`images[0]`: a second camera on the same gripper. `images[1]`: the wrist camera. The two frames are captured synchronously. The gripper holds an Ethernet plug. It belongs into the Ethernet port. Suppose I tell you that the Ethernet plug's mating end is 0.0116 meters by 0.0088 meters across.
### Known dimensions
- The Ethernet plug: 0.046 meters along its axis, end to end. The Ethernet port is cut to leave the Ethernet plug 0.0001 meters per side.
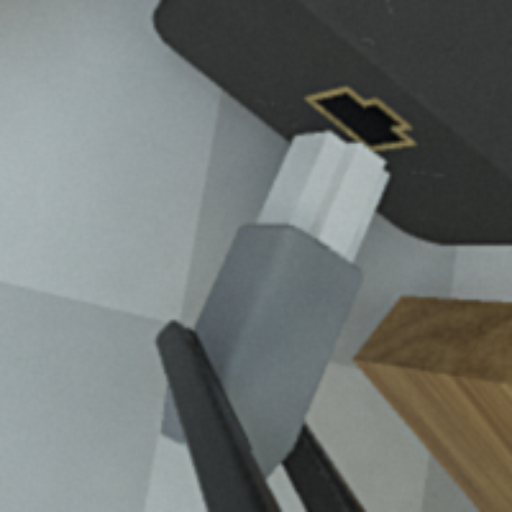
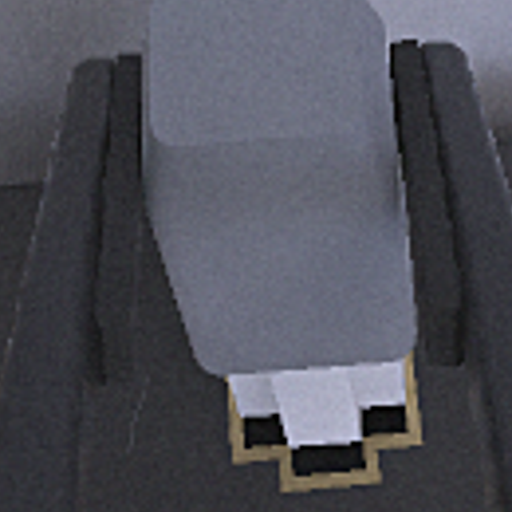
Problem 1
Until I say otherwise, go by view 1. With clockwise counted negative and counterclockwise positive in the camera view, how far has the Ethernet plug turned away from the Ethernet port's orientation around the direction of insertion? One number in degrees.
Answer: -2°
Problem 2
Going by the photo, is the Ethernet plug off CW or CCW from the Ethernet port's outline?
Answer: It's off 2° CW.
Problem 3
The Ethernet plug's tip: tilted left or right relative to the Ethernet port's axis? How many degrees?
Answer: Left, 3°
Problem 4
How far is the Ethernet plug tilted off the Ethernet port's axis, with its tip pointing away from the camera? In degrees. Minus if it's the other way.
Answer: -3
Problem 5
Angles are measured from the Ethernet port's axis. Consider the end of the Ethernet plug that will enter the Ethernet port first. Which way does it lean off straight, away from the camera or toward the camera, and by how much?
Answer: Toward the camera, 3°
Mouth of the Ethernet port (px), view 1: (359, 120)
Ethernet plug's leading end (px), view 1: (342, 154)
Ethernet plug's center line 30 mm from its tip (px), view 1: (258, 346)
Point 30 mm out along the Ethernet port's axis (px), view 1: (266, 300)
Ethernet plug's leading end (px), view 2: (321, 362)
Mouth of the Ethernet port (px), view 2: (321, 391)
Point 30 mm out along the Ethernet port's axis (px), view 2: (321, 223)
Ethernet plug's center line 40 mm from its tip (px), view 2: (265, 107)
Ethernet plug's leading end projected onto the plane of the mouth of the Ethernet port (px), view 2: (321, 391)
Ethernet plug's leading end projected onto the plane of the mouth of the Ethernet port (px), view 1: (359, 120)
